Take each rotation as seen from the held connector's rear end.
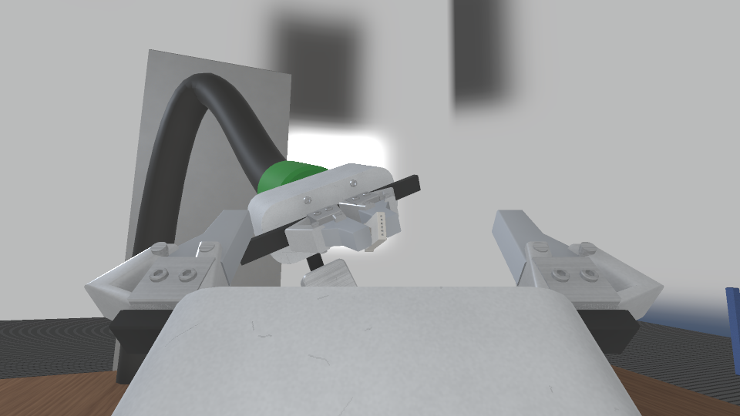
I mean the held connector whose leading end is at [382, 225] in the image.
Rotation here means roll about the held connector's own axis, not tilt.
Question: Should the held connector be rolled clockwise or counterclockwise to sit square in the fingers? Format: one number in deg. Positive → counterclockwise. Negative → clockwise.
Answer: -25
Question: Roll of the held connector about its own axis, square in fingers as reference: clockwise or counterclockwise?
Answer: Counterclockwise
